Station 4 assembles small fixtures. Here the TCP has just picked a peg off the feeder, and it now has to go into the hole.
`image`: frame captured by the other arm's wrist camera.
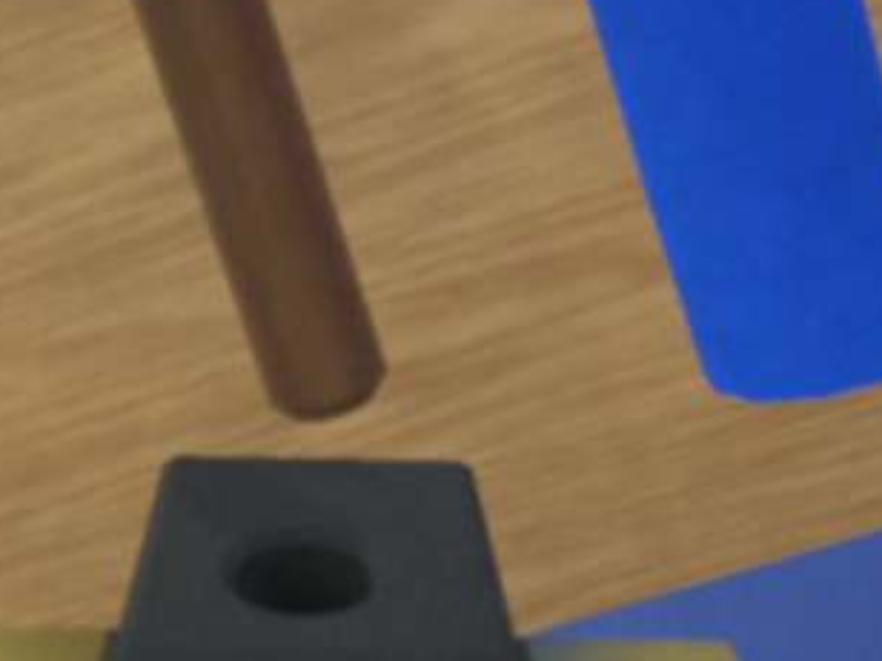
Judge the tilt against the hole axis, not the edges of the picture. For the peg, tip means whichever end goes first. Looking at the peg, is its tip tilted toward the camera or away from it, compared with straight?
toward
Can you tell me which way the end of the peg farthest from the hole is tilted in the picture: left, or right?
Left
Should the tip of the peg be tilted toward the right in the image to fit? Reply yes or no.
no
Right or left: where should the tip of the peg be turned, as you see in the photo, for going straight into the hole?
left
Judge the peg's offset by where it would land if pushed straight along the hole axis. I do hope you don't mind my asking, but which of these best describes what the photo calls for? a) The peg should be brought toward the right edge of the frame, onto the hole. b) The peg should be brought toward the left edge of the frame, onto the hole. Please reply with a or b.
b
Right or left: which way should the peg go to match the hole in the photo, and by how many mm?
Left, 2 mm
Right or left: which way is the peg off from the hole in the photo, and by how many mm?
Right, 2 mm
